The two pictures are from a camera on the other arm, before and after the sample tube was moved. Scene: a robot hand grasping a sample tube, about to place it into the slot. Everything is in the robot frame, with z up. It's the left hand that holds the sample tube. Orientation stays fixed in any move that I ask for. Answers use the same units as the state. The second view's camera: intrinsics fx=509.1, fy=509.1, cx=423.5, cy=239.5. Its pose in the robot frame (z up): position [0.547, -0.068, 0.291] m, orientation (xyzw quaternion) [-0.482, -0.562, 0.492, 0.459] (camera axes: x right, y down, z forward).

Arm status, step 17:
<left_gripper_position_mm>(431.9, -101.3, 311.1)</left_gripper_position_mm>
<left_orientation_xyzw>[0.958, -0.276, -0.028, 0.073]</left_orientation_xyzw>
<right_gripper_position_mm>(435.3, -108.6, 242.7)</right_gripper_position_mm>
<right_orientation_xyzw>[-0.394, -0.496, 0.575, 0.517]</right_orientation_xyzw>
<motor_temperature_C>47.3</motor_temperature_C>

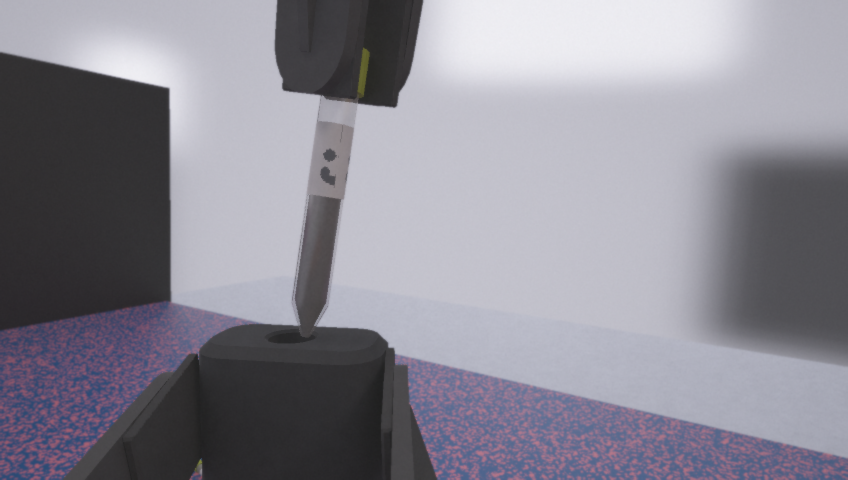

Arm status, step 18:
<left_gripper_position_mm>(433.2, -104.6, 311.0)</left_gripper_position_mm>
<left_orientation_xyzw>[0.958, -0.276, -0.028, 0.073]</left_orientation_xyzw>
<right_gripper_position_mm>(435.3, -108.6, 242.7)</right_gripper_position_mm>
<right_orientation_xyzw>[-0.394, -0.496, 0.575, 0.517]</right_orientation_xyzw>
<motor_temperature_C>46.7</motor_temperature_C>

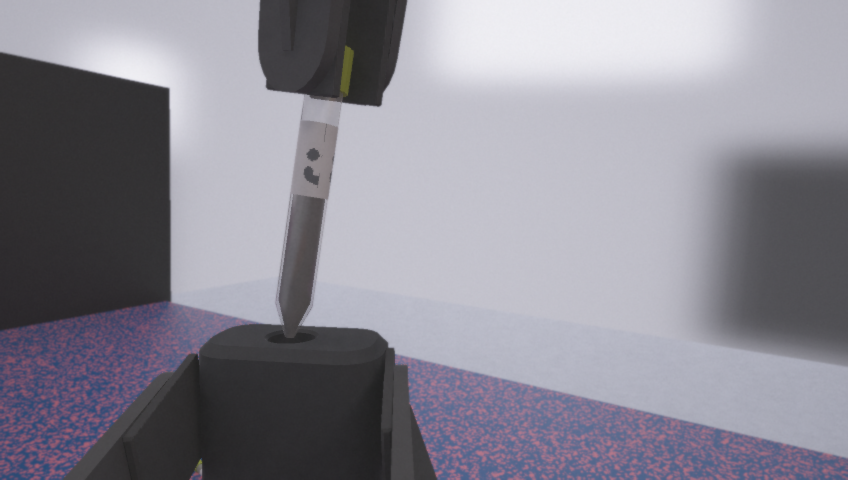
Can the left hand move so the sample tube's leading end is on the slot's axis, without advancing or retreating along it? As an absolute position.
(431.4, -104.8, 311.0)
